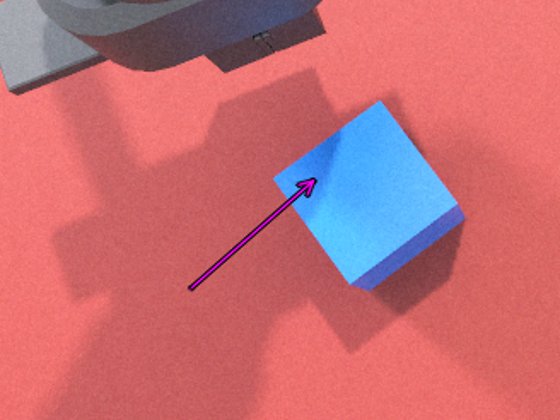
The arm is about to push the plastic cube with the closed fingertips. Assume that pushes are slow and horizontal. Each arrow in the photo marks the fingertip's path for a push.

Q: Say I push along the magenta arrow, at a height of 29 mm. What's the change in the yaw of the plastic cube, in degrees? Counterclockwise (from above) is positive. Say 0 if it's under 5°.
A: -30
